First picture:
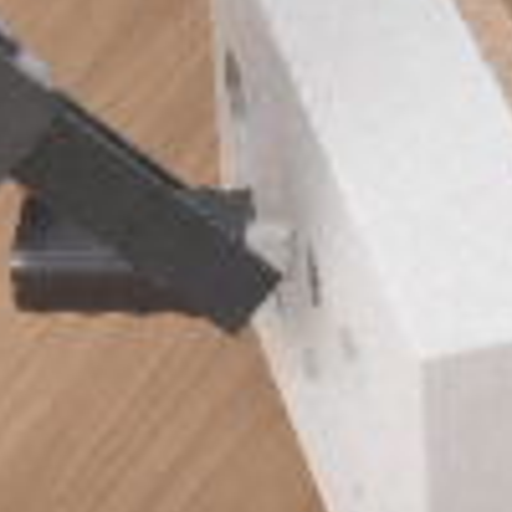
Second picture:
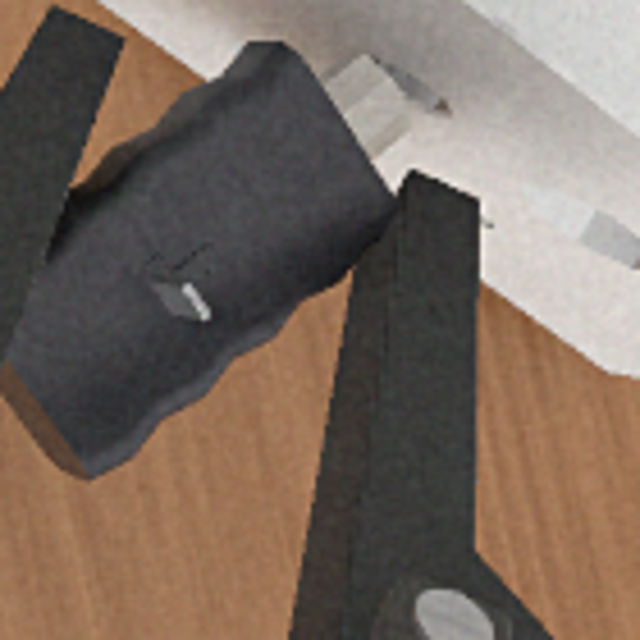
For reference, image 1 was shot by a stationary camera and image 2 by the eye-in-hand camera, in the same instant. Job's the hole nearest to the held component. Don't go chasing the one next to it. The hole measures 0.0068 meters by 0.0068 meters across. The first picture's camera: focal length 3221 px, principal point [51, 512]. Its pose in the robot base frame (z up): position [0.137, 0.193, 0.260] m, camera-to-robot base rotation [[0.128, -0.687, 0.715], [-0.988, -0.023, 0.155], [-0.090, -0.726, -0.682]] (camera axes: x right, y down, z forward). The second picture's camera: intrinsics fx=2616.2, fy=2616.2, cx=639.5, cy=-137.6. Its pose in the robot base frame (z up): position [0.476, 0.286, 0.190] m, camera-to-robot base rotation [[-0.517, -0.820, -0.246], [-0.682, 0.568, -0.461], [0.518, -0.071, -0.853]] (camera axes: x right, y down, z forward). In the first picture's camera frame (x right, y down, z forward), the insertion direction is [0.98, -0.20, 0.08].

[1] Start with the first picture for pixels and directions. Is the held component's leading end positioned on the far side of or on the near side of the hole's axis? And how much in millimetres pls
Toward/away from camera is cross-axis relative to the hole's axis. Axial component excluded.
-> 0 mm
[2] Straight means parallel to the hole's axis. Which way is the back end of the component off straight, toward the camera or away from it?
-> Away from the camera, by 15°.
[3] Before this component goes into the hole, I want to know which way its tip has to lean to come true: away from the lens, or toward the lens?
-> Away from the lens
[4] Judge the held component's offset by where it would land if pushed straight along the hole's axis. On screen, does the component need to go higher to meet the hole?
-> No
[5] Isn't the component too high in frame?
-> Yes
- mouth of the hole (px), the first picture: [312, 276]
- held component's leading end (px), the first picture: [291, 252]
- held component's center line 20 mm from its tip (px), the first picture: [121, 250]
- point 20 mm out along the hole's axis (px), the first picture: [144, 310]
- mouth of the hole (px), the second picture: [404, 86]
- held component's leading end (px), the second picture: [381, 89]
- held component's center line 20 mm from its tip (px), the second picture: [156, 272]
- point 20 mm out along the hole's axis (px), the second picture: [253, 332]
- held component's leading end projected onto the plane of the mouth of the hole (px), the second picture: [394, 68]
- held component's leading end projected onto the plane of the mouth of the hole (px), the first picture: [306, 249]
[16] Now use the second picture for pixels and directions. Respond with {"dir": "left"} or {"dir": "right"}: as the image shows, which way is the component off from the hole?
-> {"dir": "left"}
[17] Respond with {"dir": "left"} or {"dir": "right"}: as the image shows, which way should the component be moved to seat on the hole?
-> {"dir": "right"}
